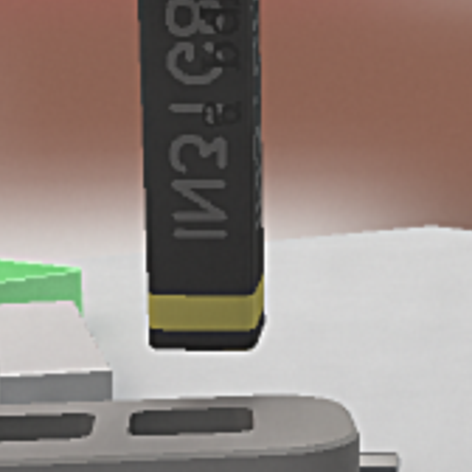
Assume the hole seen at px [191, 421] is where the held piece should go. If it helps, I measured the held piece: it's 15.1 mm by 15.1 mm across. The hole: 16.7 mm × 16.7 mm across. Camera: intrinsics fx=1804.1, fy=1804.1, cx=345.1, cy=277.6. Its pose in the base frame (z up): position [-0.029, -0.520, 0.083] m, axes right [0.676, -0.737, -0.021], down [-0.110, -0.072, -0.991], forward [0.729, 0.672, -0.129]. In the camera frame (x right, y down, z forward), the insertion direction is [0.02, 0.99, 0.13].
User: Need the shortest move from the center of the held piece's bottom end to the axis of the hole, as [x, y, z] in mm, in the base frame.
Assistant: [-13.7, -10.9, 0.0]
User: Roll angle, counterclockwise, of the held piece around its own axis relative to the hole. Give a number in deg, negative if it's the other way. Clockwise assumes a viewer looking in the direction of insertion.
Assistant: -9
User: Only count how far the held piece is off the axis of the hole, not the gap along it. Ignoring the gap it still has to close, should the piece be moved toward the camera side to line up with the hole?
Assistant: Yes
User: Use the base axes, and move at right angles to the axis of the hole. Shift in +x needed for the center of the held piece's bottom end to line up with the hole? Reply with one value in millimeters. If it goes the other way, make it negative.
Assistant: -13.7
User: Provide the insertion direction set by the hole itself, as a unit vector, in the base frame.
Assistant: [0.00, 0.00, -1.00]
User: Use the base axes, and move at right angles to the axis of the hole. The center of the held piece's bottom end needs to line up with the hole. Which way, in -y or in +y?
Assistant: -y
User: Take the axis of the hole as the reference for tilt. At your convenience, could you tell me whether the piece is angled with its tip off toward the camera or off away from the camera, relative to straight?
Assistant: Away
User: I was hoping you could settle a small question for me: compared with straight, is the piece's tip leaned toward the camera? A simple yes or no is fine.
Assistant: No
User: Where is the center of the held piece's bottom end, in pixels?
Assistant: [208, 335]
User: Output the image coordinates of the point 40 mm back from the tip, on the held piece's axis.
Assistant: [201, 57]
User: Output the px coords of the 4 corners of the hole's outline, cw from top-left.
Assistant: [130, 411], [251, 406], [256, 431], [127, 436]
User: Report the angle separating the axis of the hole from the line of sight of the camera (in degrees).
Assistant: 78 deg
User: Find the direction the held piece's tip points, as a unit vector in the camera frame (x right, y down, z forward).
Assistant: [0.00, 0.97, 0.26]
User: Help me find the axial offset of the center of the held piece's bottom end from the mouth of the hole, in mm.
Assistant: 8.8 mm
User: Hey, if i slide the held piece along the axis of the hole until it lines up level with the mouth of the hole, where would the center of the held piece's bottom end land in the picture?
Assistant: [210, 395]
